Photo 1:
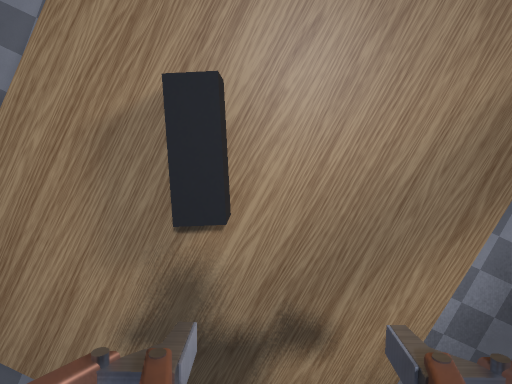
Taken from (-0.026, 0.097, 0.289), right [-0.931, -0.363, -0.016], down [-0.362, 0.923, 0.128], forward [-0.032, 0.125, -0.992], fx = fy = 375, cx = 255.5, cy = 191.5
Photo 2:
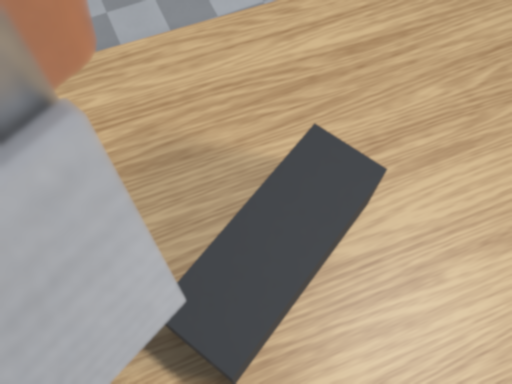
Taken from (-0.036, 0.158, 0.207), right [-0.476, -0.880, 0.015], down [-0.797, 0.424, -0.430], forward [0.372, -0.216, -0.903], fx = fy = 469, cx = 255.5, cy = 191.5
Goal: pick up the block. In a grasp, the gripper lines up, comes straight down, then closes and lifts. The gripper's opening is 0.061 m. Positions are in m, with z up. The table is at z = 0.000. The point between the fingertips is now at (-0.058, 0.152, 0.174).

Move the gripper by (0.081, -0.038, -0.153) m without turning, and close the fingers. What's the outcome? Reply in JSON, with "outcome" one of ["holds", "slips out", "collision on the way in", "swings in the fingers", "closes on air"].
{"outcome": "holds"}
